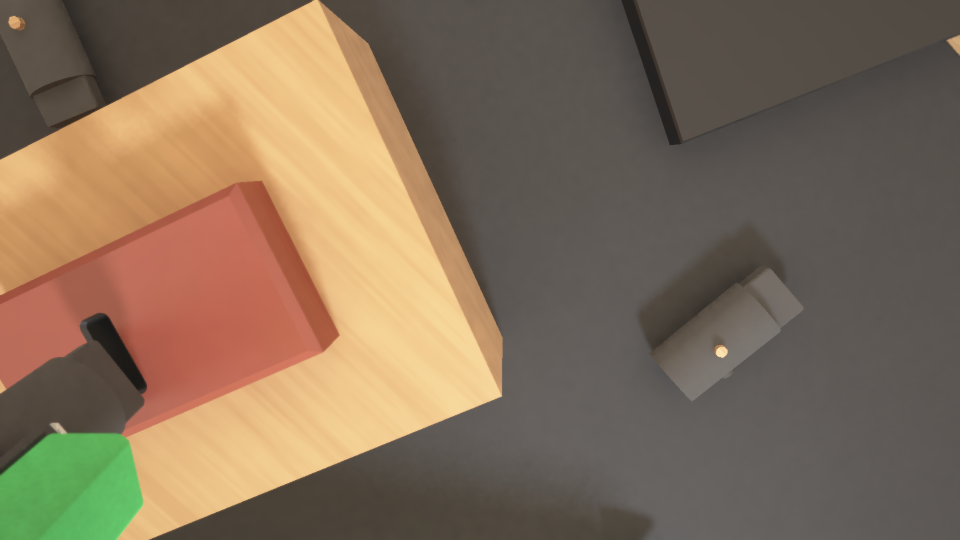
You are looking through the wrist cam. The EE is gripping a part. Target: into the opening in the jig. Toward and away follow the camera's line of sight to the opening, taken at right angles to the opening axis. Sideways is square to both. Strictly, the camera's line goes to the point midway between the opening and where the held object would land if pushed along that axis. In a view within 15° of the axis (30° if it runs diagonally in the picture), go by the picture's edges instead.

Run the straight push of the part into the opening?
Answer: Not yet. Swing the part's tail end 9 degrees up in the image, pivoting on its tip. Roll it 3 degrees clockwise, as seen from its tail end. Shift the part 3.4 mm up in the image. Then guide it straight in.
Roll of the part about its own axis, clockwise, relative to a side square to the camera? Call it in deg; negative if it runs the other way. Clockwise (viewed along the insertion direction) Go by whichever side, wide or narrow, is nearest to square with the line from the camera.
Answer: 12
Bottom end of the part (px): (112, 375)
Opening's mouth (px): (113, 356)
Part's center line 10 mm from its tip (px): (82, 401)
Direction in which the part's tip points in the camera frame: [0.00, -0.33, 0.94]
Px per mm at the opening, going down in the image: 4.8
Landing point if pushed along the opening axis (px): (124, 369)
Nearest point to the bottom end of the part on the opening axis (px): (102, 362)
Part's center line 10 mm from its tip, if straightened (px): (78, 394)
